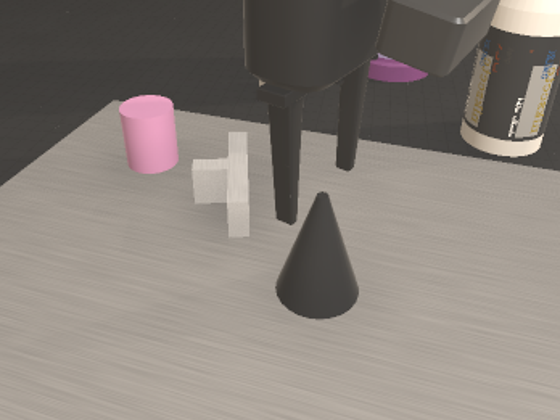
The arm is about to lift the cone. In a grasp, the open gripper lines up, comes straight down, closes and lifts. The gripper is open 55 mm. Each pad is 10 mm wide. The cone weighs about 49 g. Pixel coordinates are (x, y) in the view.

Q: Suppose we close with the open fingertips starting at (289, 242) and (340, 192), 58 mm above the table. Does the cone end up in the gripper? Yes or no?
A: Yes
